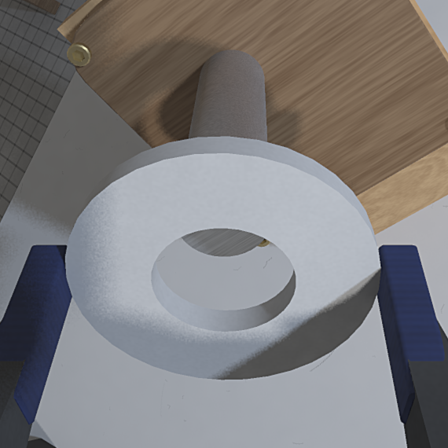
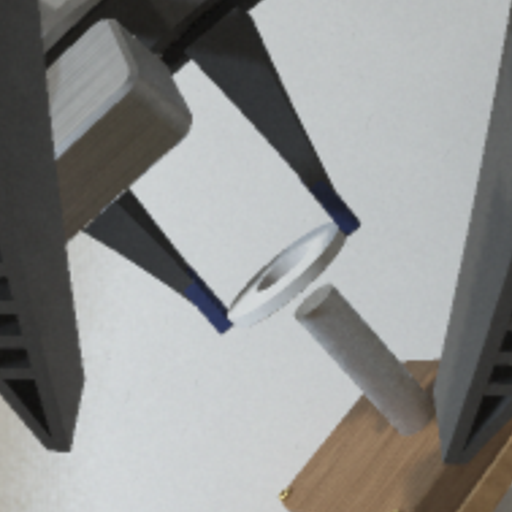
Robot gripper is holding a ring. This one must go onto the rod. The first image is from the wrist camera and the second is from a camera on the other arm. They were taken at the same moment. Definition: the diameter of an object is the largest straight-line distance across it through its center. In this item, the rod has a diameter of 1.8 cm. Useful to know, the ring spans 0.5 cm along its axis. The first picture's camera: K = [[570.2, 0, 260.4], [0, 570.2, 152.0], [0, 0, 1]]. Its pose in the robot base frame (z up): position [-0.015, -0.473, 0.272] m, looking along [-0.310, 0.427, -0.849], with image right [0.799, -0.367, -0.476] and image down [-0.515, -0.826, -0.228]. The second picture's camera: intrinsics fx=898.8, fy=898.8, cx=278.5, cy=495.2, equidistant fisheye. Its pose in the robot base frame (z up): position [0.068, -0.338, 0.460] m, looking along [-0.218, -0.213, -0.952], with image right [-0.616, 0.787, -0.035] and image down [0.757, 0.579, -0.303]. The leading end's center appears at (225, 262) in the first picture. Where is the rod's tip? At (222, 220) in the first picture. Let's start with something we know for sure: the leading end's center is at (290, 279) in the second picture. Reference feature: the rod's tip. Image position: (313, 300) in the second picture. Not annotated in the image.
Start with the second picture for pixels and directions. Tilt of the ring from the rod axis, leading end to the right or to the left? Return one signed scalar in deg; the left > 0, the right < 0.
1
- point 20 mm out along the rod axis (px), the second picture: (276, 259)
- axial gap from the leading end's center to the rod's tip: 11 mm
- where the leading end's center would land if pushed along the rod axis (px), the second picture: (311, 301)
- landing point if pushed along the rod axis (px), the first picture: (227, 220)
